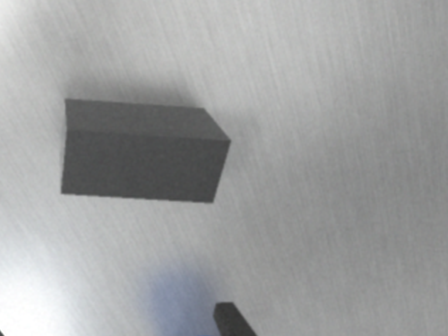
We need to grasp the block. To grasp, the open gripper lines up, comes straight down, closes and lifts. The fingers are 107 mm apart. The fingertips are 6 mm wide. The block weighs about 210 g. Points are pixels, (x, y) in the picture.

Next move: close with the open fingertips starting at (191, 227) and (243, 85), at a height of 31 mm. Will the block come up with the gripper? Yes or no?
No
